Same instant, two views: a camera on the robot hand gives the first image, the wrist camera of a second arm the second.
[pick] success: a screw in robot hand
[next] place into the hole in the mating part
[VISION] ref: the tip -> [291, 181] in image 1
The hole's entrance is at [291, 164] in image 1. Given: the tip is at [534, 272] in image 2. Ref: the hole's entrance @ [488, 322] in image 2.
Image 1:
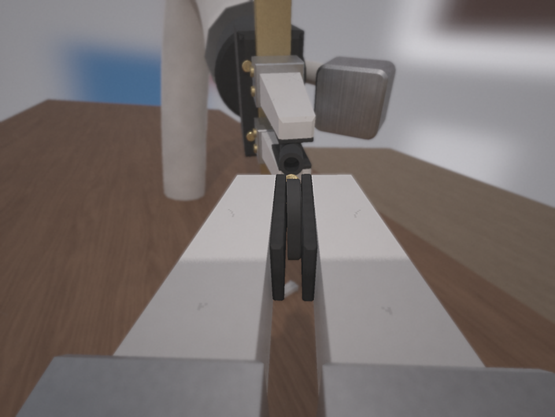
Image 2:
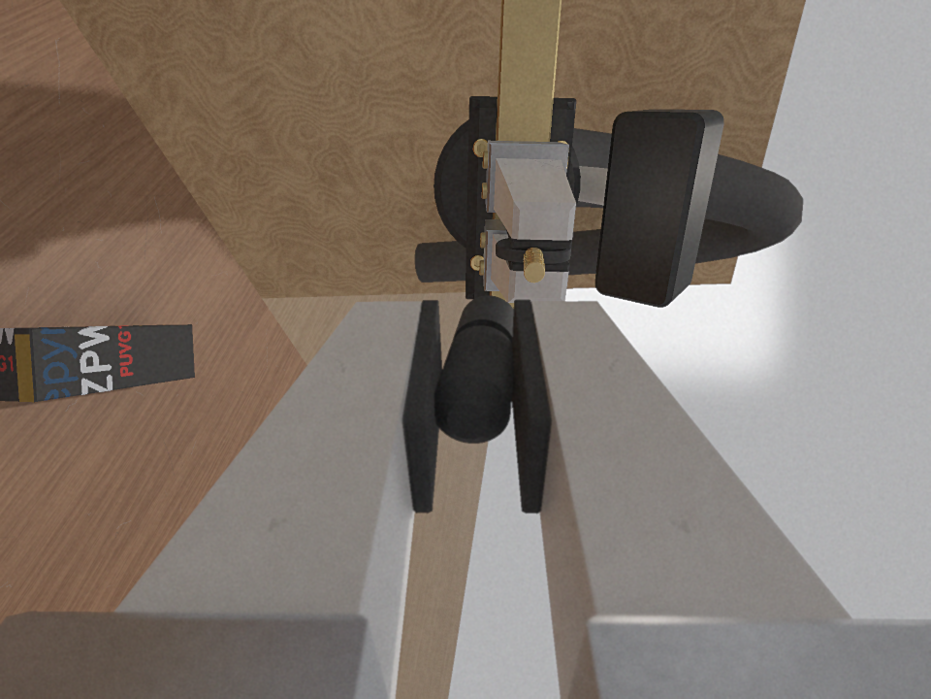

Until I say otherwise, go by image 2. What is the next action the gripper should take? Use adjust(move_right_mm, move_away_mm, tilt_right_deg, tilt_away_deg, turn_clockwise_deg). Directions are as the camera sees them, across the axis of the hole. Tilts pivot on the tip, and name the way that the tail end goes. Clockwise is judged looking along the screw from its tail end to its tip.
adjust(-6.2, -0.3, 1, 1, 0)
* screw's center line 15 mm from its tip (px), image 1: [293, 218]
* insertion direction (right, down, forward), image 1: [0.02, -0.51, 0.86]
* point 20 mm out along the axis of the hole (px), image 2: [498, 277]
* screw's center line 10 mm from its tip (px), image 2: [533, 257]
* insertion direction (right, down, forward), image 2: [-0.12, 0.43, -0.89]
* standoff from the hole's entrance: 25.5 mm
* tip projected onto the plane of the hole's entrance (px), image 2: [534, 328]
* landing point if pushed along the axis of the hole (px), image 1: [289, 145]

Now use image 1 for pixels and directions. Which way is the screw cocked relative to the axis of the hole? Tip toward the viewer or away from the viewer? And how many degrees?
1° toward

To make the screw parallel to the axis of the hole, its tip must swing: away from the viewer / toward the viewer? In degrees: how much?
1° away
